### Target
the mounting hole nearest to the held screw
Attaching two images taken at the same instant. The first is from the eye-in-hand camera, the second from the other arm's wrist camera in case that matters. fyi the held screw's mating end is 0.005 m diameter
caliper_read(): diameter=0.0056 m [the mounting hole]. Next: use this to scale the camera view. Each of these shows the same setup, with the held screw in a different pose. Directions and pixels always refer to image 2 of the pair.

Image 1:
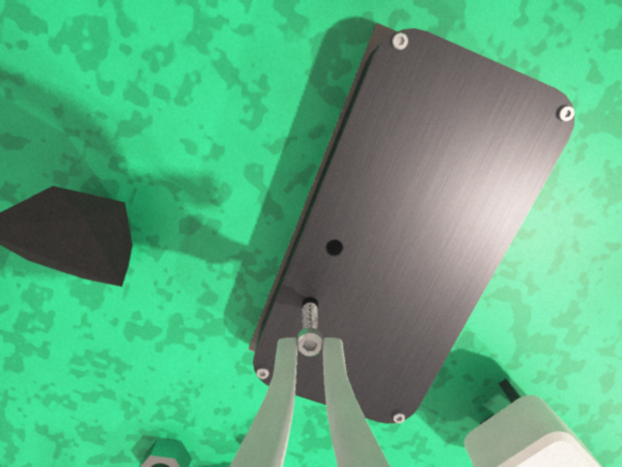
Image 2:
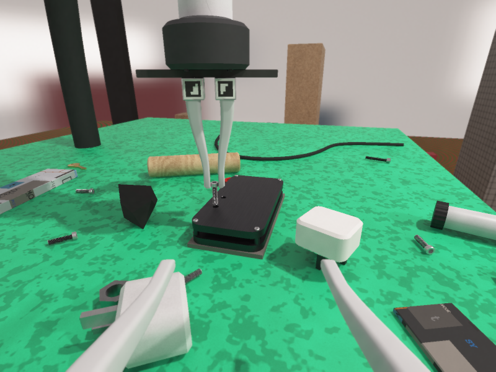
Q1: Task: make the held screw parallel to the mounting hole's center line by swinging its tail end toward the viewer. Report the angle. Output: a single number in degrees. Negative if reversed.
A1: 0
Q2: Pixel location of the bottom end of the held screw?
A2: [215, 203]
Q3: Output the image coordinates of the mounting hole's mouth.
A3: [215, 206]

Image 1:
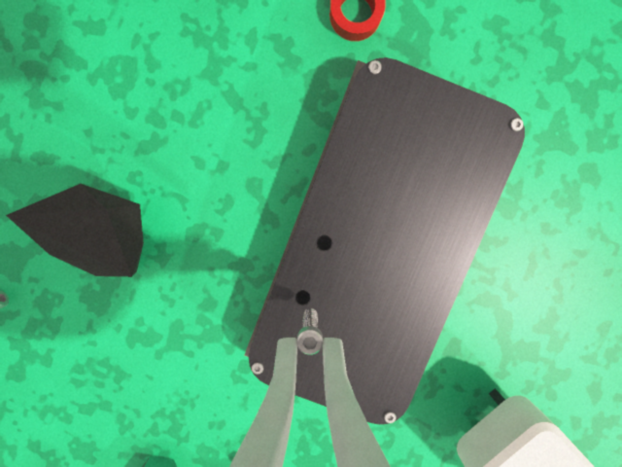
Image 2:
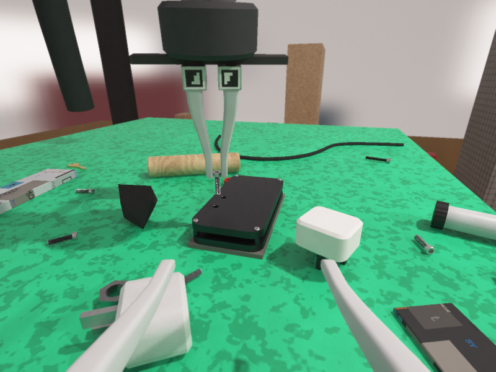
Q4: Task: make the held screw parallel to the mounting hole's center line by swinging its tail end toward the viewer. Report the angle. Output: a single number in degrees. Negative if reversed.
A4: -3
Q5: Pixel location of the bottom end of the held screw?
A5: [218, 193]
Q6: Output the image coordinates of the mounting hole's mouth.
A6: [215, 206]

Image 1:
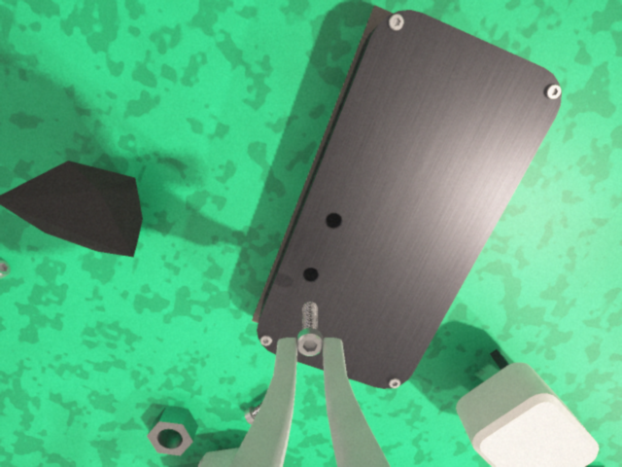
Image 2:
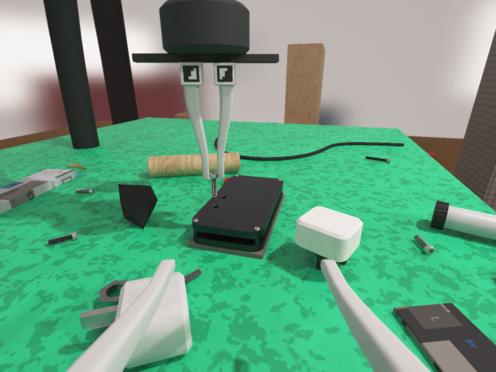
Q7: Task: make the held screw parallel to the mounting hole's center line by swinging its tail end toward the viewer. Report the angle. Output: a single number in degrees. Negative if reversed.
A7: 0
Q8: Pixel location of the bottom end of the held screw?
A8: [214, 195]
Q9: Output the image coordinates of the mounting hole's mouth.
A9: [215, 206]

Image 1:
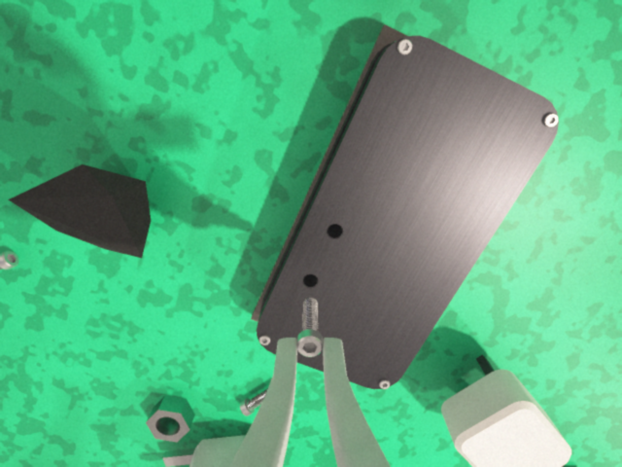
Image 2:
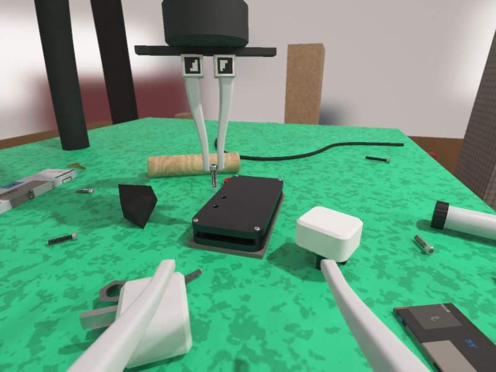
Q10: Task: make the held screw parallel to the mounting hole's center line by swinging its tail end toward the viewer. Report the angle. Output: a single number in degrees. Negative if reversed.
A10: -4
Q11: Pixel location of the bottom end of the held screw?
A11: [214, 186]
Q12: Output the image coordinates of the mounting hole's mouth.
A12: [215, 206]
